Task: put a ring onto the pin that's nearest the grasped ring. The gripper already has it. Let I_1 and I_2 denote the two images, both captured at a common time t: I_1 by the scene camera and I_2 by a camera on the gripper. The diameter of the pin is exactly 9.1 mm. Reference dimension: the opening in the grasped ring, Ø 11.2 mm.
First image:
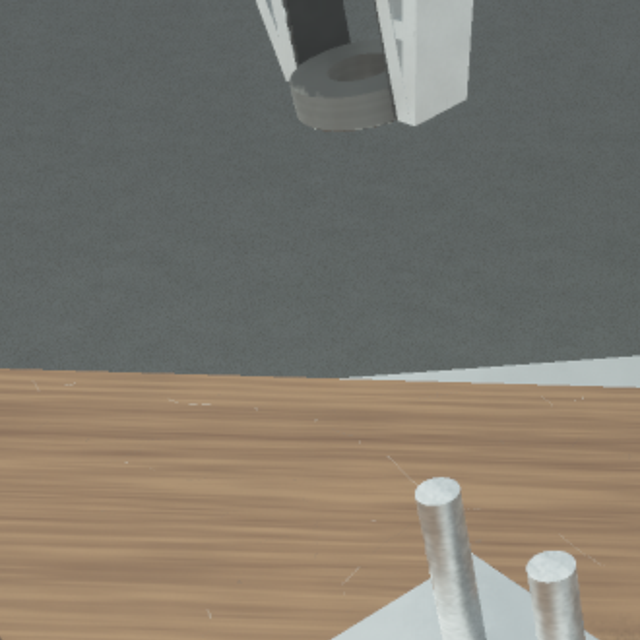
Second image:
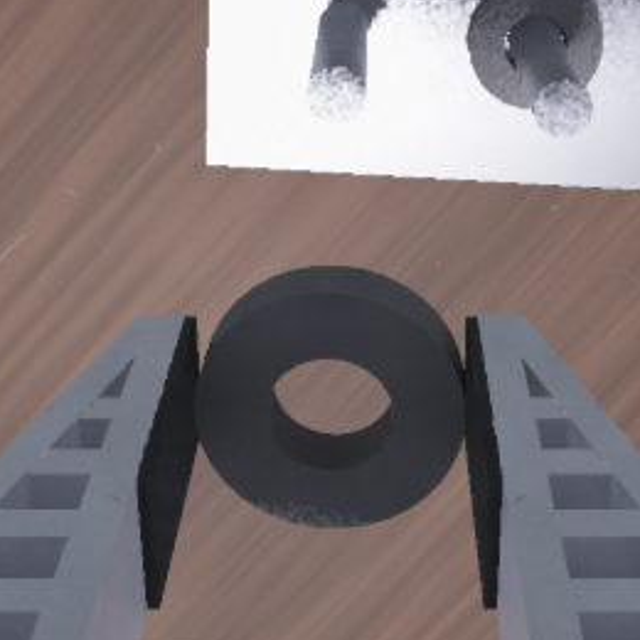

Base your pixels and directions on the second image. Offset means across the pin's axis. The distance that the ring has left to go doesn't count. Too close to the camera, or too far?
Too far.

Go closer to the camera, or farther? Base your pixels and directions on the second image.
Closer.

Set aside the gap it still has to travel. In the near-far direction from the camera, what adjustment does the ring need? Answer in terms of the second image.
Move it nearer the camera.

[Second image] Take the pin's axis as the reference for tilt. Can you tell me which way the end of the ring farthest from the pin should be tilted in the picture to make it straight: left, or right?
Right

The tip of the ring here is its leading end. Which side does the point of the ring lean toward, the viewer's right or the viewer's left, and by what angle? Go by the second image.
The viewer's right, 2°

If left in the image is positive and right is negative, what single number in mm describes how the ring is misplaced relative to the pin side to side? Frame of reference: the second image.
-2 mm

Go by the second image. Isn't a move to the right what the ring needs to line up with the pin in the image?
No

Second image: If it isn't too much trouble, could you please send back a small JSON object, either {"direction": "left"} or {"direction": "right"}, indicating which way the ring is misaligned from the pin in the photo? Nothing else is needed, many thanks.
{"direction": "right"}
